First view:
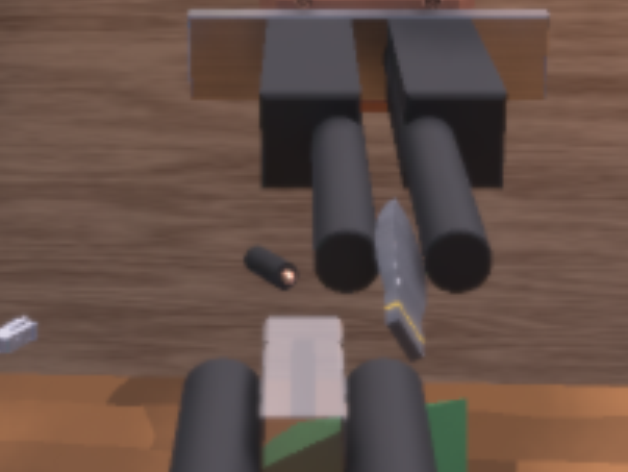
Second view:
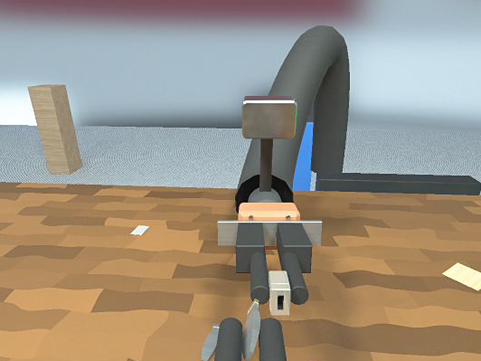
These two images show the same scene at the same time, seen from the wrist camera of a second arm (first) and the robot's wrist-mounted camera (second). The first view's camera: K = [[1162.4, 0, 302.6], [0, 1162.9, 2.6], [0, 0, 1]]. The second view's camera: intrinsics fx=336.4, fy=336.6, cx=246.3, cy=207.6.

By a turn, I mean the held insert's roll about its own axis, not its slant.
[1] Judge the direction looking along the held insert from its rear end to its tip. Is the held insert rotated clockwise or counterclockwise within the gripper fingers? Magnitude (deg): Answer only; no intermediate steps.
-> Clockwise, 31°
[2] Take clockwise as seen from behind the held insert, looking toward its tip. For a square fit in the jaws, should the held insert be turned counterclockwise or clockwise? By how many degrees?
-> Counterclockwise, 31°
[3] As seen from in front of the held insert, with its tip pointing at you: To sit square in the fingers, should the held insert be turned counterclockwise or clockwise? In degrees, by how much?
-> Clockwise, 31°
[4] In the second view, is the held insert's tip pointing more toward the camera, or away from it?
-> Away
